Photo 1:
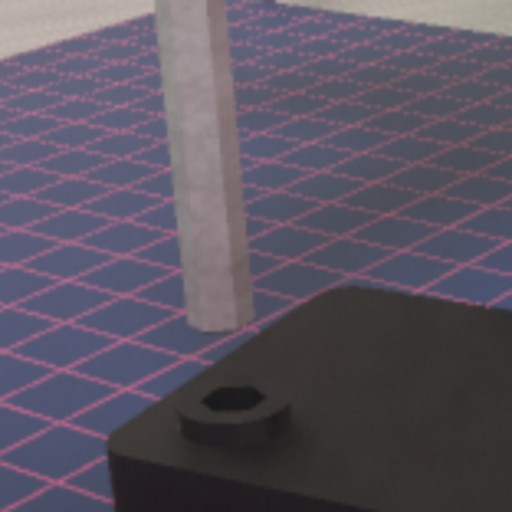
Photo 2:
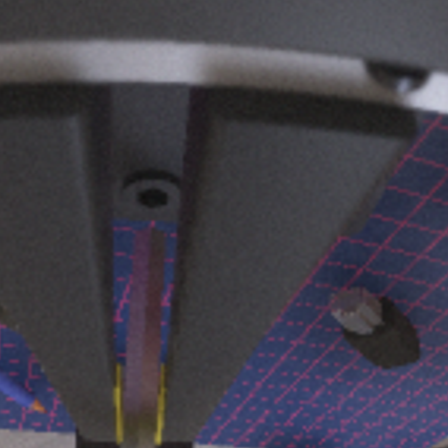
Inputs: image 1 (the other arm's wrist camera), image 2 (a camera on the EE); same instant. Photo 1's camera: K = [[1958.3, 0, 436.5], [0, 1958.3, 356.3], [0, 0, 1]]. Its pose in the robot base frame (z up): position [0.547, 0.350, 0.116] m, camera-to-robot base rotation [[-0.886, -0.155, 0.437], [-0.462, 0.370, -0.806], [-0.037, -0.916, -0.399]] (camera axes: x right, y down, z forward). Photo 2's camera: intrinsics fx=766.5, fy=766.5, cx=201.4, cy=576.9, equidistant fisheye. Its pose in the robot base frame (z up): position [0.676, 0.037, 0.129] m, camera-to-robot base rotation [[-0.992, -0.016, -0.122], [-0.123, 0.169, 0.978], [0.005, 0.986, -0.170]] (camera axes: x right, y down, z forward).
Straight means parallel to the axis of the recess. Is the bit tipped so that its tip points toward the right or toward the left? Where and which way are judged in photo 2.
Its tip points toward the right.

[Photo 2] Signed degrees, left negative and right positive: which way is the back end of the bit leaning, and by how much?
-2°

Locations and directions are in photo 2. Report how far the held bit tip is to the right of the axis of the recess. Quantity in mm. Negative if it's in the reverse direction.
-0.1

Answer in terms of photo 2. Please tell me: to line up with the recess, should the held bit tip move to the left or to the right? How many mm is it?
0.1 mm right

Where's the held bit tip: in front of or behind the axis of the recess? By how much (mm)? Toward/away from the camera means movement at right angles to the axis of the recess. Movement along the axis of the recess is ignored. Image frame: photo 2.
1.0 mm behind

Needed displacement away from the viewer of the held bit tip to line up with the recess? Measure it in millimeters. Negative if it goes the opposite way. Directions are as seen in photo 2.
-1.0

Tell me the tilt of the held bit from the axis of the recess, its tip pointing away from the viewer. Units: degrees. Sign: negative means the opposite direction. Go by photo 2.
2

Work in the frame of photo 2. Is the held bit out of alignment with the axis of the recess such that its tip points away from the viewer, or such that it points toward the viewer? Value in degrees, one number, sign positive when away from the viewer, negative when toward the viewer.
2
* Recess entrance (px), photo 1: [233, 399]
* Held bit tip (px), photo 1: [221, 324]
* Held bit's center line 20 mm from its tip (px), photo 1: [205, 157]
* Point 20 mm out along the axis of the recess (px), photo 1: [219, 240]
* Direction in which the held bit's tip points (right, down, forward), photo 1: [0.05, 0.93, 0.37]
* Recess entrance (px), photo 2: [152, 198]
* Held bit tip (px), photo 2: [150, 235]
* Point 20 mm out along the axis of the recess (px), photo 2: [150, 271]
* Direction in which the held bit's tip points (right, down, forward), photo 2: [0.02, -0.98, 0.20]
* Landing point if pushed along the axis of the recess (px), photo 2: [151, 200]
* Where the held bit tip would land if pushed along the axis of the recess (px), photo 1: [228, 402]

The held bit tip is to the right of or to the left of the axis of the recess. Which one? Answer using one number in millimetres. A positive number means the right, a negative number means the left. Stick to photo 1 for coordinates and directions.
-0.6
